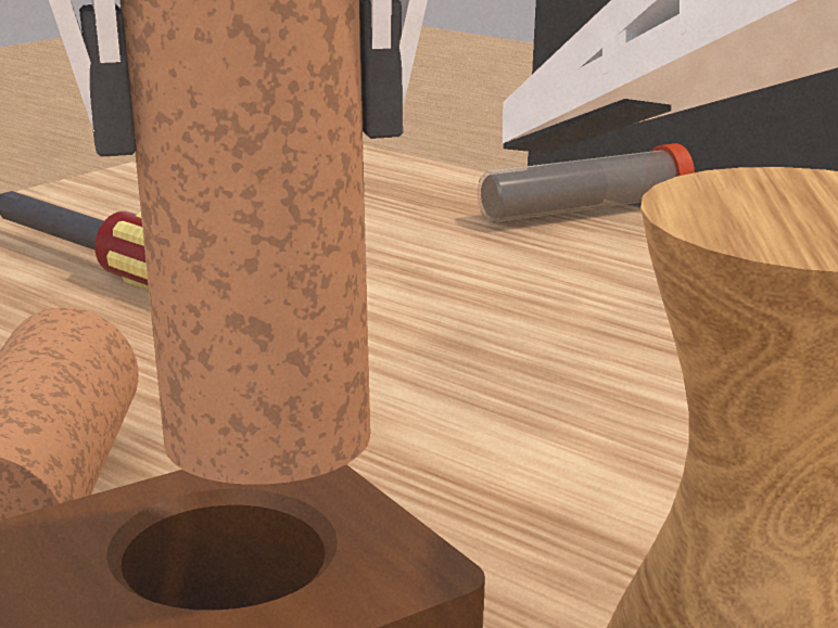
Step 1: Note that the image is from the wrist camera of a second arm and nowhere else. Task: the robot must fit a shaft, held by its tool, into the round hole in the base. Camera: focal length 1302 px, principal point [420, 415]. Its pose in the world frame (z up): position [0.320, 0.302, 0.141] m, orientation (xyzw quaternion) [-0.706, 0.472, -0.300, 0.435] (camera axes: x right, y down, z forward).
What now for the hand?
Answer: Shift the shaft 7.7 mm left and 0.9 mm toward the camera. Then guide it straight in.
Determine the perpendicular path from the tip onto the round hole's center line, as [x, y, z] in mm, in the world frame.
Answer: [-4.7, 6.2, 0.0]
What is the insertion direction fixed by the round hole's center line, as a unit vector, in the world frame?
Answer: [0.00, 0.00, -1.00]
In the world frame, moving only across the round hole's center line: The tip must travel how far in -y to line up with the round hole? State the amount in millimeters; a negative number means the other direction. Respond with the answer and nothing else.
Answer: -6.2
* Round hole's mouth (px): [223, 544]
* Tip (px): [268, 437]
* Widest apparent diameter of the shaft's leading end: 205 px
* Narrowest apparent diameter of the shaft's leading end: 87 px
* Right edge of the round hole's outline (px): [324, 538]
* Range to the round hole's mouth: 20.7 cm
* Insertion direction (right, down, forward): [-0.01, 0.90, 0.44]
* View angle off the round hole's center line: 58 degrees
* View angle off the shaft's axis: 65 degrees
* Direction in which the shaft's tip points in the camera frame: [0.01, 0.91, 0.41]
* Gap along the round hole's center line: 18.0 mm
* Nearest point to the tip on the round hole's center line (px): [217, 442]
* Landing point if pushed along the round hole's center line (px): [272, 538]
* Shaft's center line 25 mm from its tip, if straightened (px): [261, 282]
